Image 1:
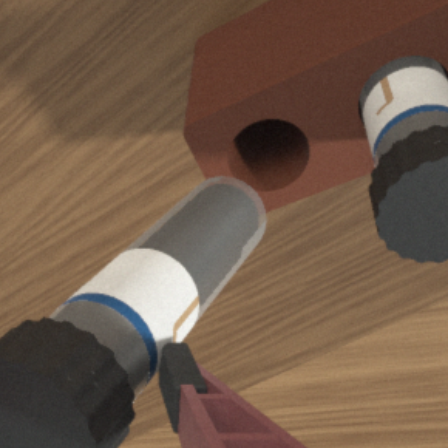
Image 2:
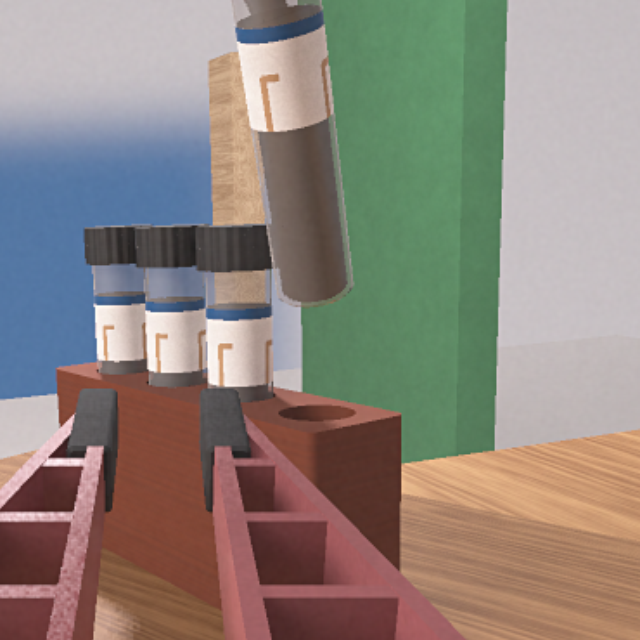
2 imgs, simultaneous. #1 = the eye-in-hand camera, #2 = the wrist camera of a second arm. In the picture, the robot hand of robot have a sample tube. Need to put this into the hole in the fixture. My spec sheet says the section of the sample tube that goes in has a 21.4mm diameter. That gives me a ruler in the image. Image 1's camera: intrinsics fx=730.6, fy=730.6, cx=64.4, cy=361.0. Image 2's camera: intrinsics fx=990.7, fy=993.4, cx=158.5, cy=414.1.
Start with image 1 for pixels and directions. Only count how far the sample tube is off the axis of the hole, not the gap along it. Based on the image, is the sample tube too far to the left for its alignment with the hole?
Yes
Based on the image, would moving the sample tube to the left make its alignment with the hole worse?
Yes
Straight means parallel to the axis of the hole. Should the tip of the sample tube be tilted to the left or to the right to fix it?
The tip should be tilted to the left.
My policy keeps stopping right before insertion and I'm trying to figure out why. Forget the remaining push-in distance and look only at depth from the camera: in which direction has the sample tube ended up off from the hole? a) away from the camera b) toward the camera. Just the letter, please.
b
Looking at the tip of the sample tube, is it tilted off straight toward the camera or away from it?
Away
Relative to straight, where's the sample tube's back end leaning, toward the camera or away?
It's leaning toward the camera.
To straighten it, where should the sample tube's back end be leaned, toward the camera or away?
It should be leaned away from the camera.
